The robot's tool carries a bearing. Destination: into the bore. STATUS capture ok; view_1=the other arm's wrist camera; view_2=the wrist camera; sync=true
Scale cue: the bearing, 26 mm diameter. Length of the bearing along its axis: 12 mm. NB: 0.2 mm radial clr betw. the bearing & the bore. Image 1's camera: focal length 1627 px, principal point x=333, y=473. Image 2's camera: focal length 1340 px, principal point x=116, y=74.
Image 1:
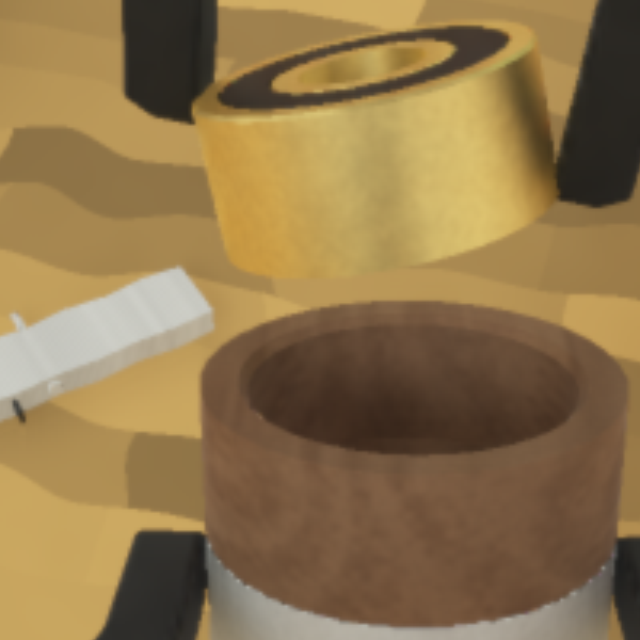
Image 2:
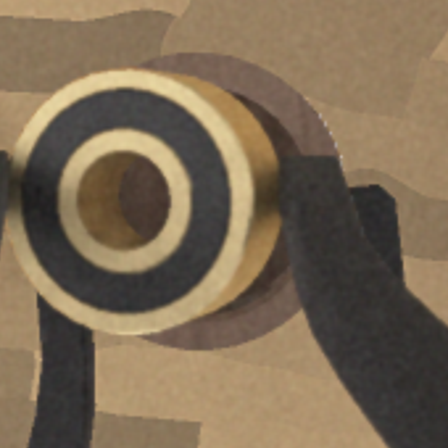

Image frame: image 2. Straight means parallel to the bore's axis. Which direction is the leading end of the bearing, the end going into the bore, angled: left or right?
right
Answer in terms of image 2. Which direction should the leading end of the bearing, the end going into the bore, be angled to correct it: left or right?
left
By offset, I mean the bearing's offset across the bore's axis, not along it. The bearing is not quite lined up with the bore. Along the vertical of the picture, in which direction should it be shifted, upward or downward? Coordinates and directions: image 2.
Downward
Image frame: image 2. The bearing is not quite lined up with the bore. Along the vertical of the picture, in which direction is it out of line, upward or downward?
Upward
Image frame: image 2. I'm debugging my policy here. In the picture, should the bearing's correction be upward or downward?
Downward
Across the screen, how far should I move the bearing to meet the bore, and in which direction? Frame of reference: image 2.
2.1 mm to the right
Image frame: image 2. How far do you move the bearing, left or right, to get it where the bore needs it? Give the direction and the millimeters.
2.1 mm right
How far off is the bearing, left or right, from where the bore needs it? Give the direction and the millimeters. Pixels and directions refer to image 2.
2.1 mm left
